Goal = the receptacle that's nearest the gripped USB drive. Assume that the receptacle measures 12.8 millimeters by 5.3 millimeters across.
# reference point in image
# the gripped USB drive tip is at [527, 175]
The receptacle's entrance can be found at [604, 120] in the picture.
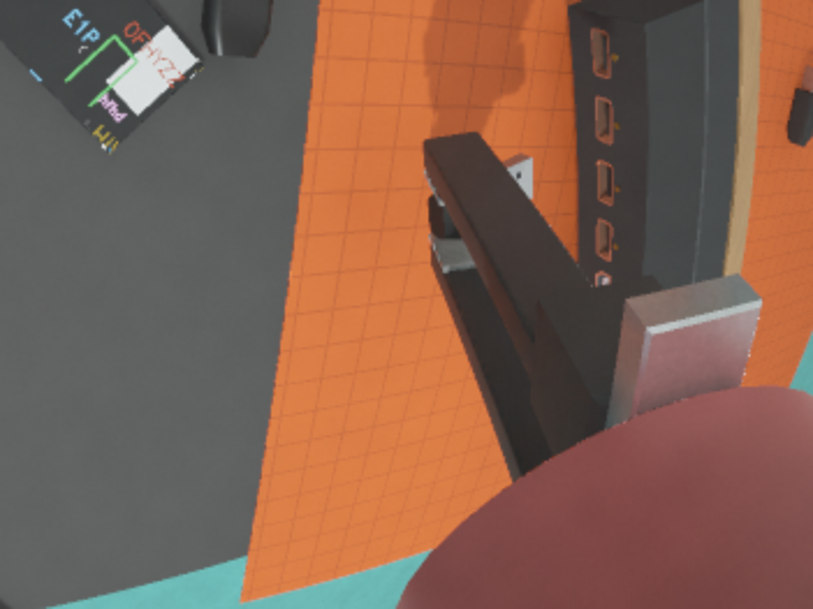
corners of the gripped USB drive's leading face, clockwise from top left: [520, 152], [532, 157], [533, 198], [521, 193]
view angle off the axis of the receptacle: 48 degrees
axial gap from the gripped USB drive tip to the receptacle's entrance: 38.3 mm
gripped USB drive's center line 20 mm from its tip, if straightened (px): [470, 203]
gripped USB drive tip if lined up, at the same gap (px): [512, 164]
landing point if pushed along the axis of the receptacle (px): [619, 129]
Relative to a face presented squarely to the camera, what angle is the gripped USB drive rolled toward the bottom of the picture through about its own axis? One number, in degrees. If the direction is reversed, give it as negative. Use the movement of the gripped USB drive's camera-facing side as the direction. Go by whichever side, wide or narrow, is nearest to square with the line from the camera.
35
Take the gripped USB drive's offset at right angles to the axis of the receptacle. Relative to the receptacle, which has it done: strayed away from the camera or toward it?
toward
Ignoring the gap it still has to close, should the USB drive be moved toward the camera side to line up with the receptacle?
No
